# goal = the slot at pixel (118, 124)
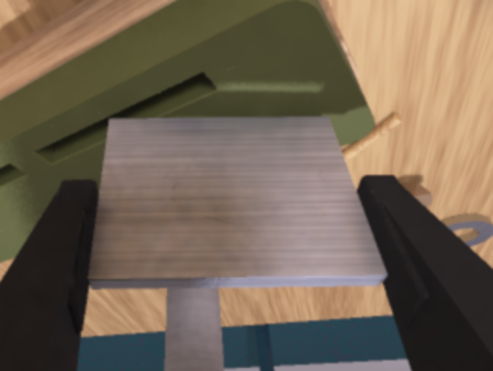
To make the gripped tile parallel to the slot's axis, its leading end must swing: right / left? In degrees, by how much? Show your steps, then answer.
Leading end at (218, 123)
30 mm back along its center line: (231, 234)
If it were straight, that would be at (227, 234)
The difference has a component of 3.5 px right
At about 4.89 px/mm, that's 3.5 / 4.89 = 0.7 mm
Its rear end leans asin(0.7 / 30) = 1° that way, so its leading end points left
Answer: 1° right
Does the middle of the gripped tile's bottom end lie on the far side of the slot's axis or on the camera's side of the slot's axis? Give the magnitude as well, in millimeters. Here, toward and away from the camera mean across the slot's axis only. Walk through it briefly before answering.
Leading end at (218, 123), slot at (118, 124)
Gap along the axis ≈ 3.6 mm
Pushed straight in, it lands at (217, 112)
Its miss has a component of 14.7 px towards the camera
Scale that way ≈ 2.5 px/mm
Offset = 14.7 / 2.5 = 5.9 mm
Answer: 5.9 mm to the camera's side
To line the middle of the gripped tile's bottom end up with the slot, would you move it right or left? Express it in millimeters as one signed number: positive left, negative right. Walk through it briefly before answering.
Leading end at (218, 123), slot at (118, 124)
Gap along the axis ≈ 3.6 mm
Pushed straight in, it lands at (217, 112)
Its miss has a component of 98.8 px right
Scale that way ≈ 3.76 px/mm
Offset = 98.8 / 3.76 = 26.3 mm
Answer: 26.3
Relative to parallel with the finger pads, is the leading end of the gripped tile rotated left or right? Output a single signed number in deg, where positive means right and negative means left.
0
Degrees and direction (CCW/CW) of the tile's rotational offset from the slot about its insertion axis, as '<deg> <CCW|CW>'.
34 CW
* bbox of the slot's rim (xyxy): [34, 73, 217, 164]
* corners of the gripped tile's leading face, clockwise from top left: (109, 118), (328, 115), (324, 127), (111, 129)
